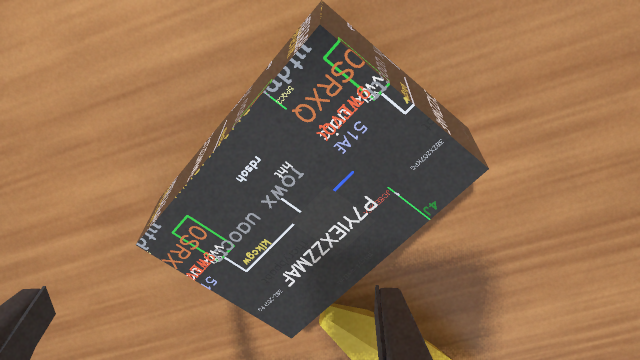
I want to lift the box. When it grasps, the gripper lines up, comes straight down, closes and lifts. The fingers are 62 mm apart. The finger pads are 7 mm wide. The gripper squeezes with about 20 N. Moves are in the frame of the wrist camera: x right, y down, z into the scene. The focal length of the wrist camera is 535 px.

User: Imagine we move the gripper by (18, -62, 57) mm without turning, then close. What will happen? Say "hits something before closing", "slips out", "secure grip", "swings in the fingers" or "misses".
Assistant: slips out
